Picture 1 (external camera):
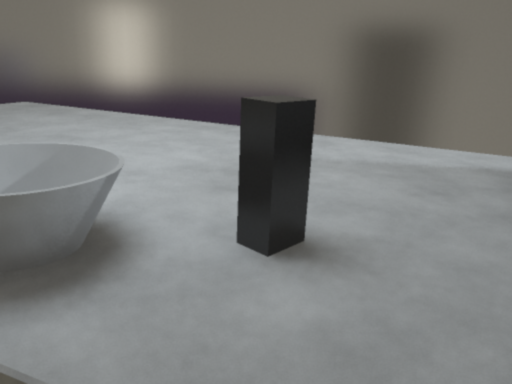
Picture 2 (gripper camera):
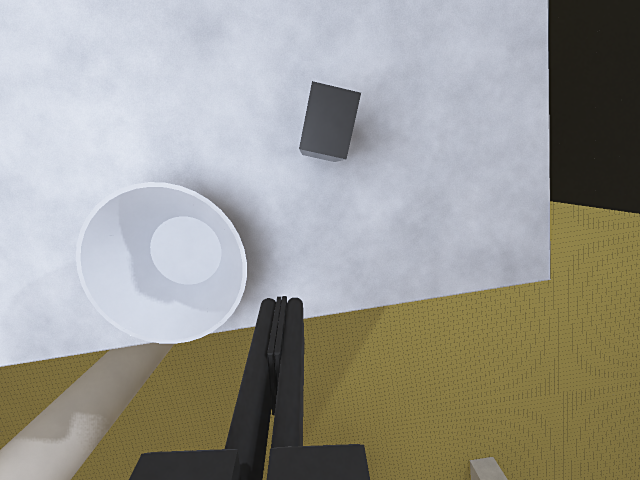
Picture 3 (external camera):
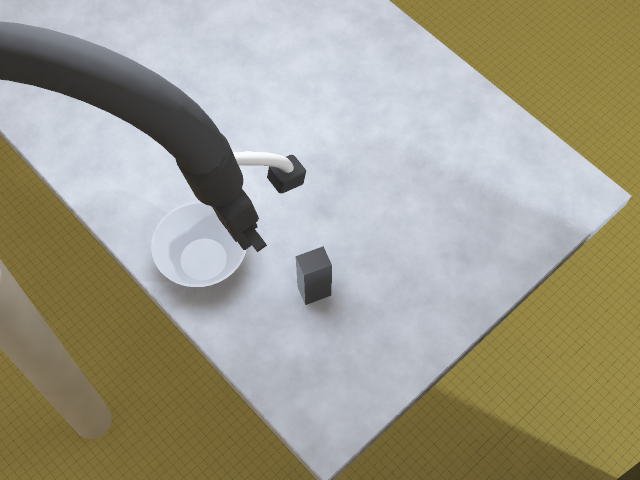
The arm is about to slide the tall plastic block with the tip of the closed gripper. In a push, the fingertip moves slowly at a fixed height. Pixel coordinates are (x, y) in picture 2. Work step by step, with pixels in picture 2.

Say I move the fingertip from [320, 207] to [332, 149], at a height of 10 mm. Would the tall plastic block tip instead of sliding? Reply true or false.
Center of mass: [325, 130]
The push is 10 mm up, and the edge of the base is 21 mm past the center of mass.
Tipping takes table friction over about 2.1, and most tables have less.
Answer: false
